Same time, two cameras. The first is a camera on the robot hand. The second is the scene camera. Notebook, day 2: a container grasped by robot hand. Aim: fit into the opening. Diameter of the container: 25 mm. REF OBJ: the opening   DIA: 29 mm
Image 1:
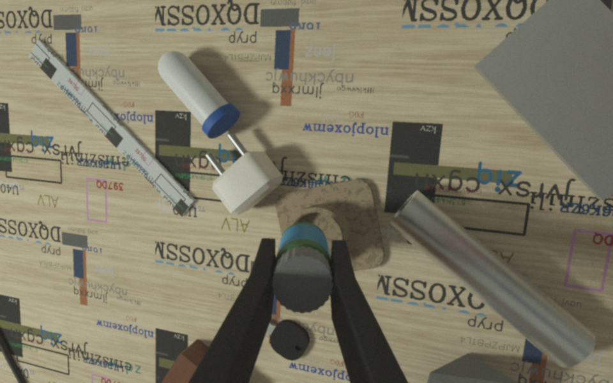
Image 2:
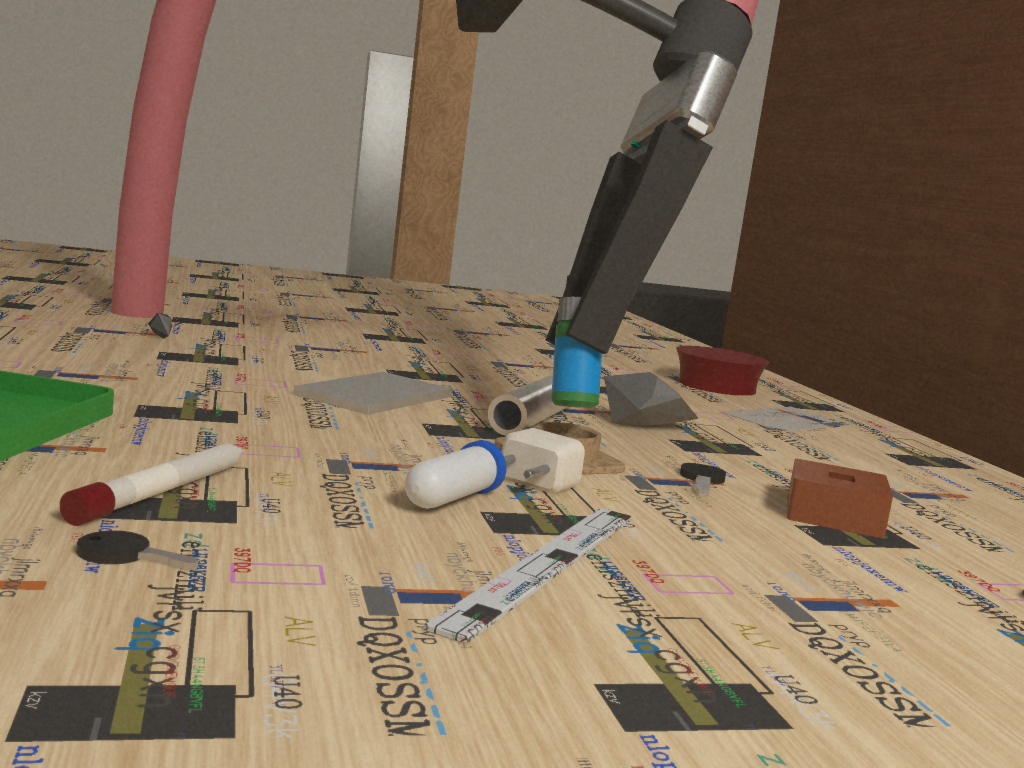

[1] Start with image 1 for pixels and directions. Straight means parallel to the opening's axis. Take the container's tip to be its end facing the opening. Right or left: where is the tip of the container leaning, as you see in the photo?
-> left

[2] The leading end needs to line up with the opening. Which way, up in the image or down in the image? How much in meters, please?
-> Down, 0.0001 m
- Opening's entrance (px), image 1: (316, 238)
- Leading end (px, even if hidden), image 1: (303, 243)
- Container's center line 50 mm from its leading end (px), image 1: (302, 279)
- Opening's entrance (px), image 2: (568, 430)
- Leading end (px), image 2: (574, 406)
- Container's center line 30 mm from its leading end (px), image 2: (578, 349)
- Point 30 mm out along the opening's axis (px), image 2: (576, 375)
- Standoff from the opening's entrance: 0.0142 m
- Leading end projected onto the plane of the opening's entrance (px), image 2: (571, 432)
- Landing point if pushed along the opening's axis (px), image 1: (310, 237)

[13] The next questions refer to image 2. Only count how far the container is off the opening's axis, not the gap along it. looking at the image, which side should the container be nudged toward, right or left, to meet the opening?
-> left

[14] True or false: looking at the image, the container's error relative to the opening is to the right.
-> True

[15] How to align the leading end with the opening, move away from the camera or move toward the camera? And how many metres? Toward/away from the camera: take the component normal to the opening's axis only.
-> Away, 0.0033 m

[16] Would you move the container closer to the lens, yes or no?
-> No
